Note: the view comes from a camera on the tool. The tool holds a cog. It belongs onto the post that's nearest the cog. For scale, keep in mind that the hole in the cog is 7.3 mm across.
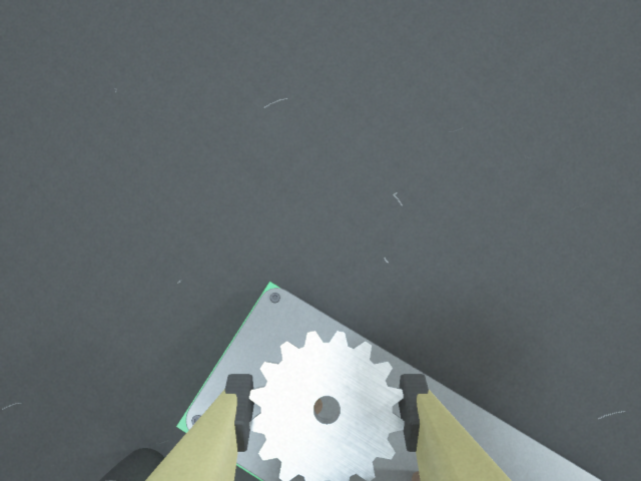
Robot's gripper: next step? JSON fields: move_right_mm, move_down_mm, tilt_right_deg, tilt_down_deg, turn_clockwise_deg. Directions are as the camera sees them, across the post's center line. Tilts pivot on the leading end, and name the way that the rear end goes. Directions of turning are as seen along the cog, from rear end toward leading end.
{"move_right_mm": -3.0, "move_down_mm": 0.1, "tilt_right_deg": 6, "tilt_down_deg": -6, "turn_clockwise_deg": 0}
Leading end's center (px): [326, 404]
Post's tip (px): [313, 405]
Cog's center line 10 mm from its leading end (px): [326, 409]
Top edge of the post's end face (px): [313, 395]
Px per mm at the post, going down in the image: 3.5
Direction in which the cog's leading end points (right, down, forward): [0.00, 0.21, 0.98]
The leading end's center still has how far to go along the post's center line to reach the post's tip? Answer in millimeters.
Hard to tell from nearly end-on: roughly 0 to 16 mm. A look from the side would help.
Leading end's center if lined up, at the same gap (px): [315, 405]
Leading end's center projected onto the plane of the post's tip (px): [322, 404]
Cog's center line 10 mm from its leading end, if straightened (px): [330, 404]
